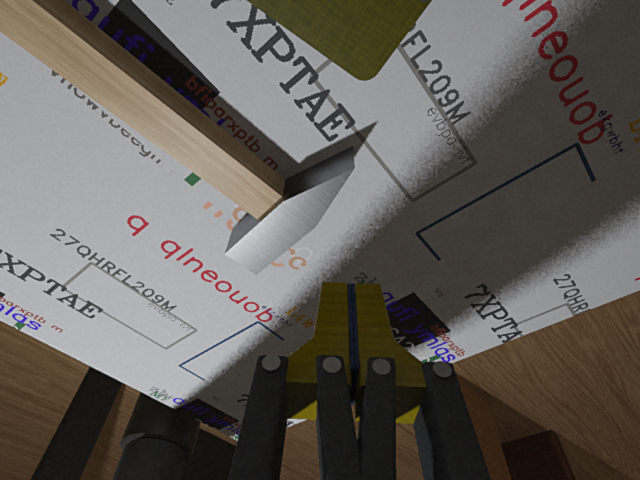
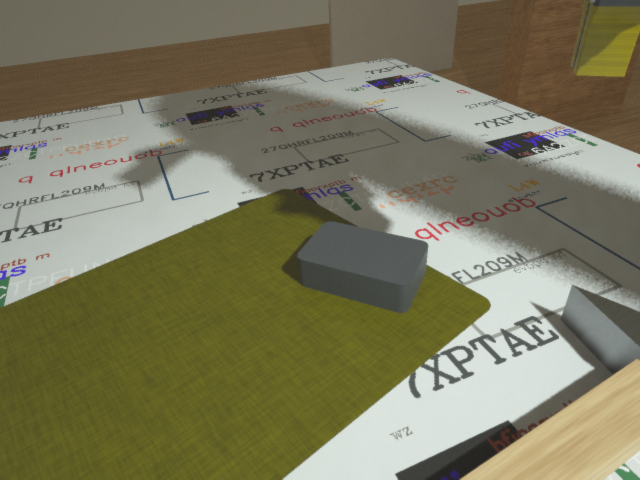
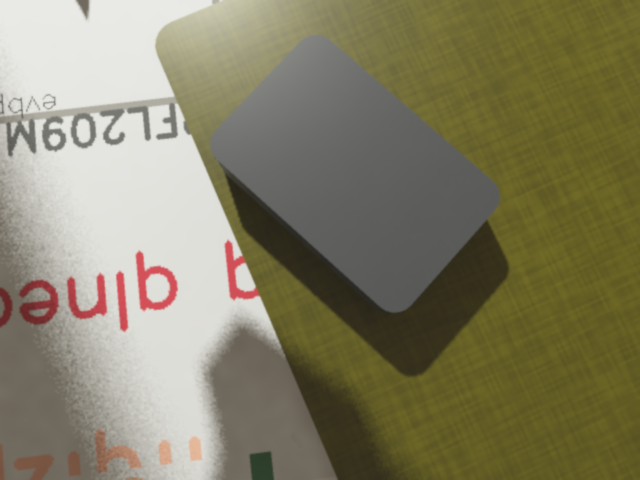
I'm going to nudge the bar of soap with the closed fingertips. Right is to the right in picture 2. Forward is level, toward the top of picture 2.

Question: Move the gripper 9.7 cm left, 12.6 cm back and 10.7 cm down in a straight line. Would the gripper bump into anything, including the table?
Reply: No.
